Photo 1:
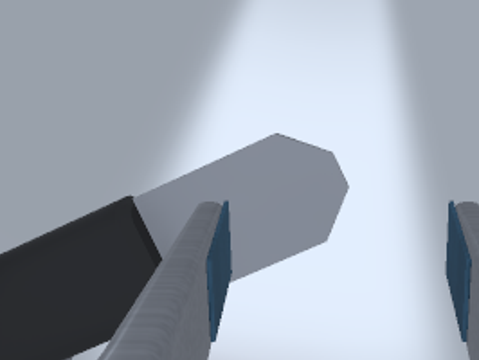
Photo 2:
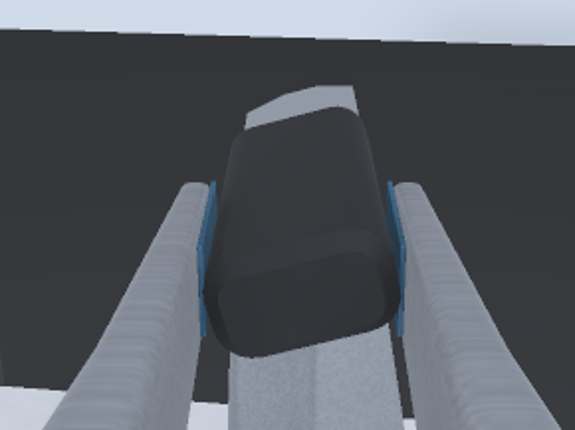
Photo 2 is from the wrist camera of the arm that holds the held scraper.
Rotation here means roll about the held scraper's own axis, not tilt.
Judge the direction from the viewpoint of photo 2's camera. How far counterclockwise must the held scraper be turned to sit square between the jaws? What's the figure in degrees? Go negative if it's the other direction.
-15
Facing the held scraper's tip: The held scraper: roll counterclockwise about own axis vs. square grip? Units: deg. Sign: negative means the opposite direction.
-15
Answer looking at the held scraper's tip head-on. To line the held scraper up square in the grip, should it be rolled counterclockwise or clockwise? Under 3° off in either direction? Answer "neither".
Counterclockwise
